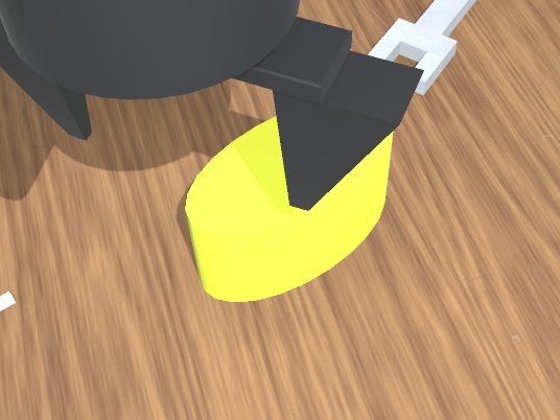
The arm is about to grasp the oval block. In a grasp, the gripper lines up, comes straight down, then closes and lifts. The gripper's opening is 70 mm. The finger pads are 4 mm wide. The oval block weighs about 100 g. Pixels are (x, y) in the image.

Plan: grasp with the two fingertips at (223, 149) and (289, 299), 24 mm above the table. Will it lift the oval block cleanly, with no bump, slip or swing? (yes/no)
yes
